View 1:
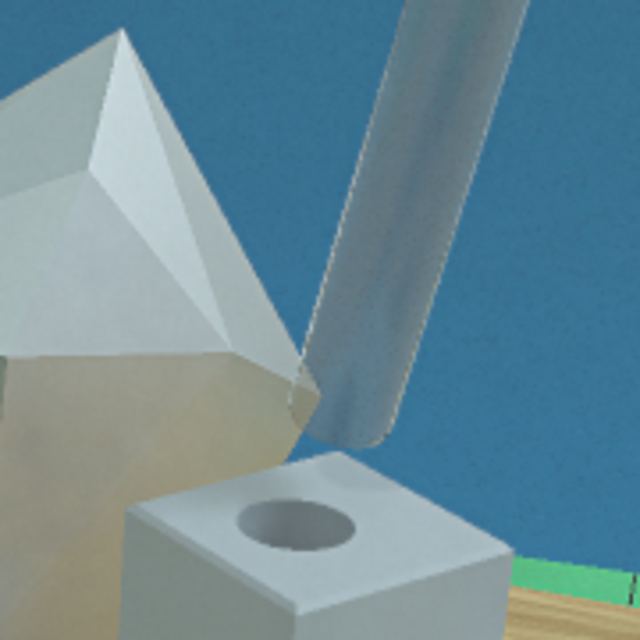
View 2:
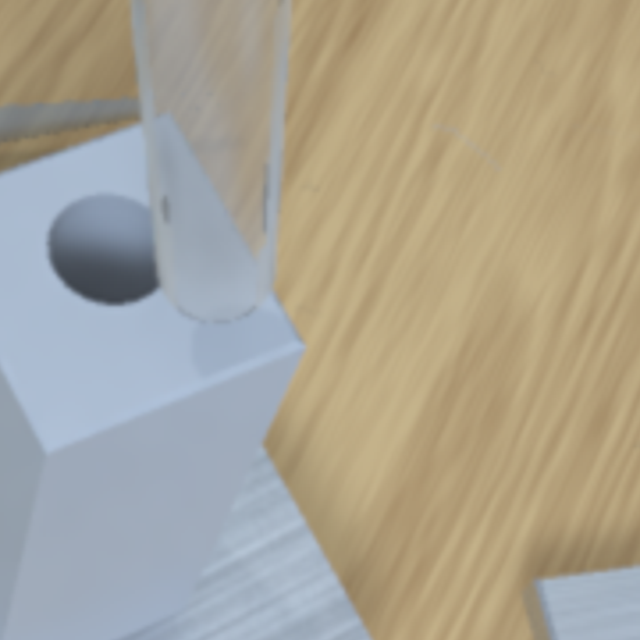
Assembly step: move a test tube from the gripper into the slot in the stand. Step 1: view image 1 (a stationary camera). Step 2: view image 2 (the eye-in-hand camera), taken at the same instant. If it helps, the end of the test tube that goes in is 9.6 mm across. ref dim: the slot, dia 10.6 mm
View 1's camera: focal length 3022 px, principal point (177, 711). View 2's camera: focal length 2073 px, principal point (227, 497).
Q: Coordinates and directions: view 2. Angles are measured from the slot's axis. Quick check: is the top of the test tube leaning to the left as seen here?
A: Yes.

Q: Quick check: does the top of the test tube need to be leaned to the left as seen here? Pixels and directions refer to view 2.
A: No.

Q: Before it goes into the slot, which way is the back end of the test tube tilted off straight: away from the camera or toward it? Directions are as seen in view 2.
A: The back end is tilted 10° toward the camera.

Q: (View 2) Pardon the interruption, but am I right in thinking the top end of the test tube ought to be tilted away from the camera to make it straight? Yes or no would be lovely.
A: Yes

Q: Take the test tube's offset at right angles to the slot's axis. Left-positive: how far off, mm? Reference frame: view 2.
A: -8.8 mm

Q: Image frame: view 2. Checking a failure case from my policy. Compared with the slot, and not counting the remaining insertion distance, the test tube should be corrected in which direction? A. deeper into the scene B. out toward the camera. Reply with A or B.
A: A

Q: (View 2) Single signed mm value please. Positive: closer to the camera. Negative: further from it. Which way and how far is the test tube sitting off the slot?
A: 2.8
